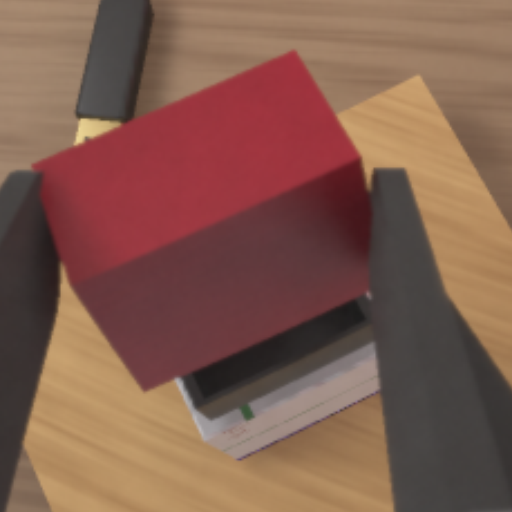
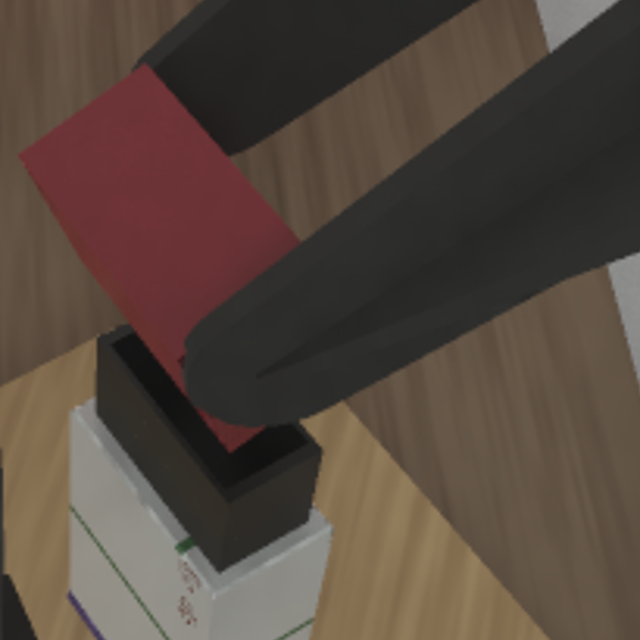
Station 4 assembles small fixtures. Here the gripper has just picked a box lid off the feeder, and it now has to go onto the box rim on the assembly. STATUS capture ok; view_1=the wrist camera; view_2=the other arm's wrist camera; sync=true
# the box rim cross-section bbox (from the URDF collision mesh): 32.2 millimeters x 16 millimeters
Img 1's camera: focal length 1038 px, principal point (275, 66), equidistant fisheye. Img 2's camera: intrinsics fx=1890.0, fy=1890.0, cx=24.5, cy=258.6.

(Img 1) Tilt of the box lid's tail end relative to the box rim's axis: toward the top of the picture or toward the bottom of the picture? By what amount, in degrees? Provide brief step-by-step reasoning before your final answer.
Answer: Leading end at (240, 284)
20 mm back along its center line: (206, 203)
If it were straight, that would be at (224, 248)
The difference has a component of 47.1 px toward the top of the picture
At about 7.91 px/mm, that's 47.1 / 7.91 = 6.0 mm
Its tail end leans asin(6.0 / 20) = 17° that way, so its leading end points toward the bottom of the picture
Answer: 17 deg up

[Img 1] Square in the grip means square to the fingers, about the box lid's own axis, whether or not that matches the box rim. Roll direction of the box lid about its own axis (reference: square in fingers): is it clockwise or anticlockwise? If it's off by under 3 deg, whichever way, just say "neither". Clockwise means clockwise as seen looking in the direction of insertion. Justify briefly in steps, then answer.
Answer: Across its leading end, its midline runs from (123, 336) to (357, 231)
Square in the fingers, that would run from (118, 295) to (369, 271)
So it's rolled about 22° anticlockwise
Answer: Anticlockwise

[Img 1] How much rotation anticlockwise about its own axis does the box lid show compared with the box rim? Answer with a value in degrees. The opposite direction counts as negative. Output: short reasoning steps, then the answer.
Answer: Across its leading end, its midline runs from (123, 336) to (357, 231)
Matched to the box rim, that would run from (124, 338) to (356, 229)
So it's rolled about 1° clockwise
Answer: -1

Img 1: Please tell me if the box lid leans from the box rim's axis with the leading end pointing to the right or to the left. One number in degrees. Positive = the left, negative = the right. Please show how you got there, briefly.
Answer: Leading end at (240, 284)
20 mm back along its center line: (206, 203)
If it were straight, that would be at (224, 248)
The difference has a component of 20.7 px to the left
At about 8.19 px/mm, that's 20.7 / 8.19 = 2.5 mm
Its tail end leans asin(2.5 / 20) = 7° that way, so its leading end points to the right
Answer: -7

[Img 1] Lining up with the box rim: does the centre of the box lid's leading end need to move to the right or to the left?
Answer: Right

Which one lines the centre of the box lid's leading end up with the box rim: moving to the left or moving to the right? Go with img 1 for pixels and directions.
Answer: Right
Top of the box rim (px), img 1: (266, 321)
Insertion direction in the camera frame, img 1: [0.06, 0.42, 0.91]
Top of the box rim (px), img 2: (207, 392)
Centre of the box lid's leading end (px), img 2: (213, 310)
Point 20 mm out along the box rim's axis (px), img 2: (216, 308)
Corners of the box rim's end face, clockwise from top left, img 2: (96, 337), (188, 290), (323, 449), (227, 504)
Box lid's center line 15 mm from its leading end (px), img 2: (187, 257)
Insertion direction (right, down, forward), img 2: [0.02, 0.61, 0.79]
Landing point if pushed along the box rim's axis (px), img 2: (203, 404)
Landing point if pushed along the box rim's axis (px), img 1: (254, 315)
